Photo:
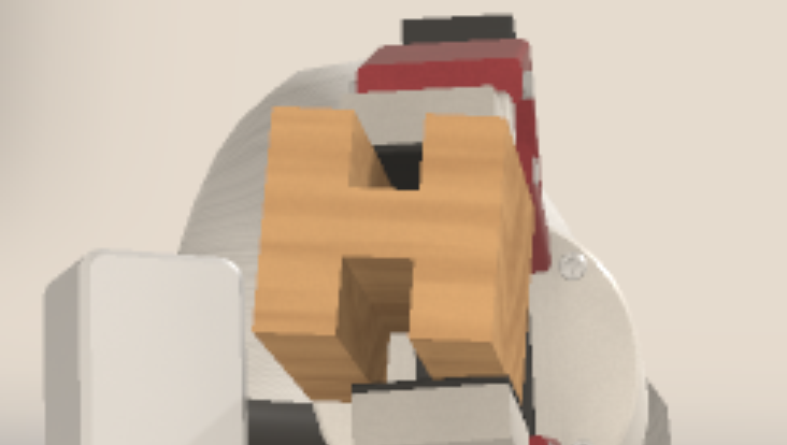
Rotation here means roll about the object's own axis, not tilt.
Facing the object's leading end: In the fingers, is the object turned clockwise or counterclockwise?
clockwise
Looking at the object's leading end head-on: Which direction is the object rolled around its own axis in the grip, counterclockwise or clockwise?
clockwise
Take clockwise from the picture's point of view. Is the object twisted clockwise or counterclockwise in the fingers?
clockwise
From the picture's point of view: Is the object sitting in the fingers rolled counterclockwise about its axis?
no
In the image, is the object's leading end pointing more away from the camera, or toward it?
toward
